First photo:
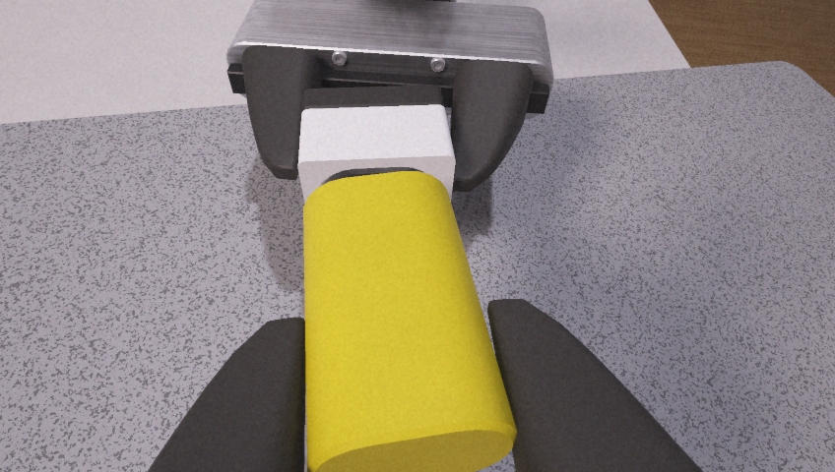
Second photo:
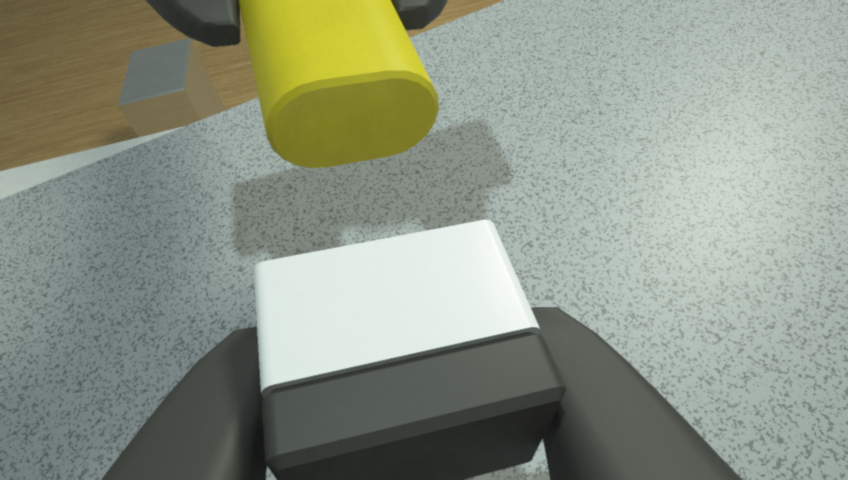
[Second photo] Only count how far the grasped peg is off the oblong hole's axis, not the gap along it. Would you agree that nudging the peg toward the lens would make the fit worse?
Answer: Yes
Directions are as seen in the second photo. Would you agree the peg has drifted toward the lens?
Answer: Yes
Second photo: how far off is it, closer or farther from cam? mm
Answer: closer, 21.4 mm
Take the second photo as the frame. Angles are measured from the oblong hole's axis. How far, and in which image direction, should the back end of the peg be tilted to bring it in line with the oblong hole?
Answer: 3° to the right
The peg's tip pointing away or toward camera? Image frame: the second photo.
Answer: away
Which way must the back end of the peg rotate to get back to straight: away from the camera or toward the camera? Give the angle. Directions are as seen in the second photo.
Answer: Away from the camera, 4°
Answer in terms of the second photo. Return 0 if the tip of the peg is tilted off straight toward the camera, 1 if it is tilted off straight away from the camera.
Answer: 1
